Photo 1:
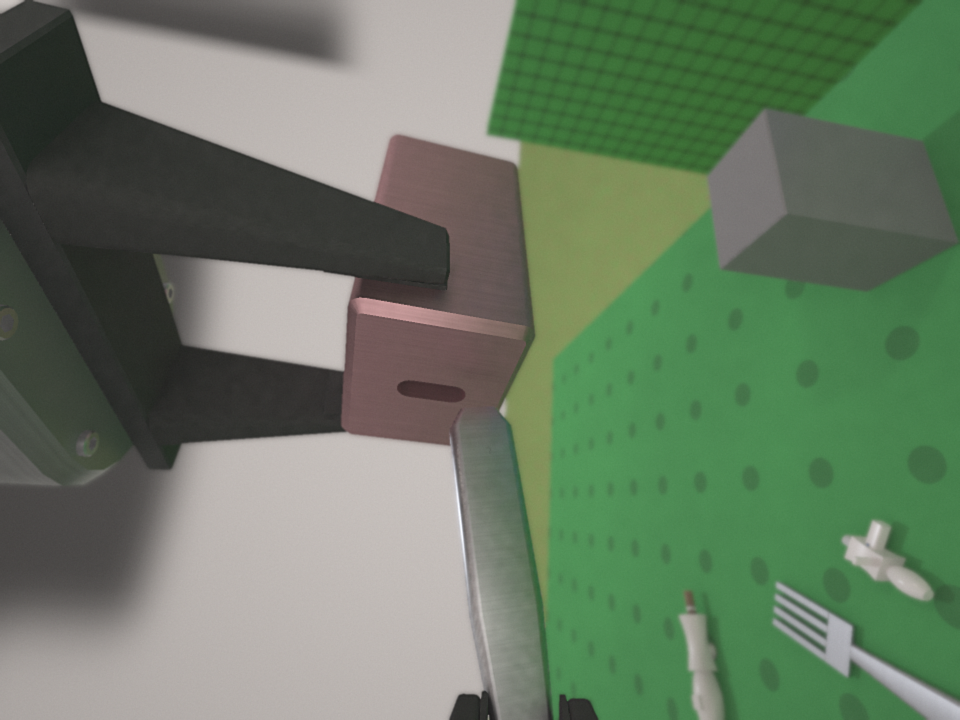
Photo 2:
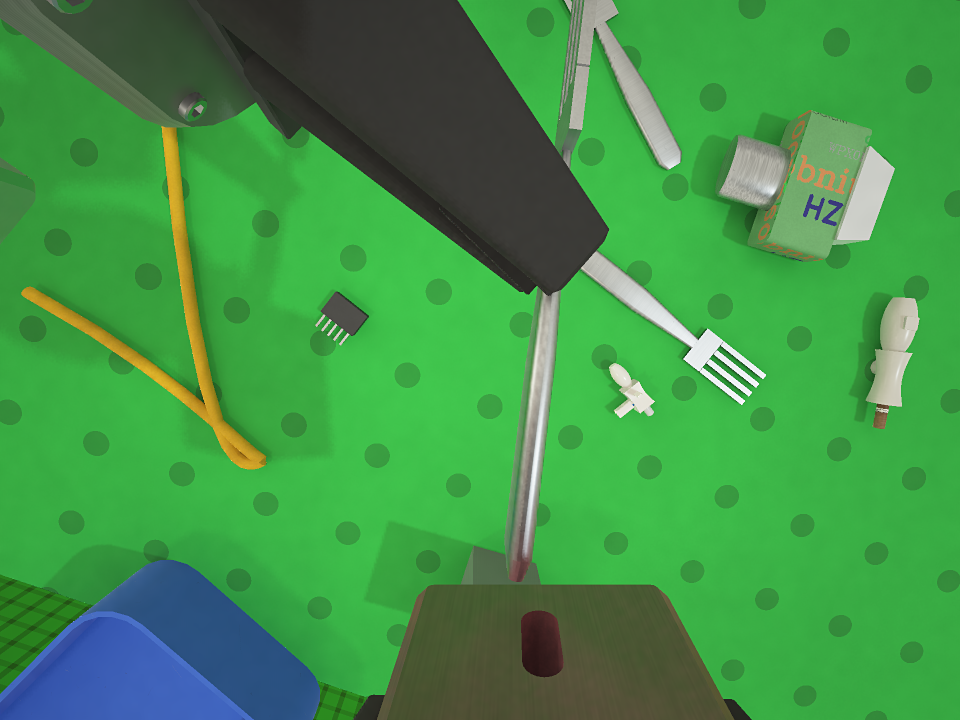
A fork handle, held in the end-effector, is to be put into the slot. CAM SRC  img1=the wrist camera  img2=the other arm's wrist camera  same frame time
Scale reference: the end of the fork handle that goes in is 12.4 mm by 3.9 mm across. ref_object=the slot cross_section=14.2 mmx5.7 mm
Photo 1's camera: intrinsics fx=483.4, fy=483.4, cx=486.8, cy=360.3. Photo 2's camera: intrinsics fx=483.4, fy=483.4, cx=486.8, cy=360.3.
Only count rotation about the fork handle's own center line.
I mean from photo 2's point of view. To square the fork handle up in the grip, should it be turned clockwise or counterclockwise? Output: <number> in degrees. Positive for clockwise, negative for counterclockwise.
-13
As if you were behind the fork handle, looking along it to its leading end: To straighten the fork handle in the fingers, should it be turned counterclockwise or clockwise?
counterclockwise
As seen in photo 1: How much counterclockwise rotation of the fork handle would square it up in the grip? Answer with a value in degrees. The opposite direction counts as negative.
13
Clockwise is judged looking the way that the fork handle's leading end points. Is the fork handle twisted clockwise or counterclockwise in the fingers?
clockwise
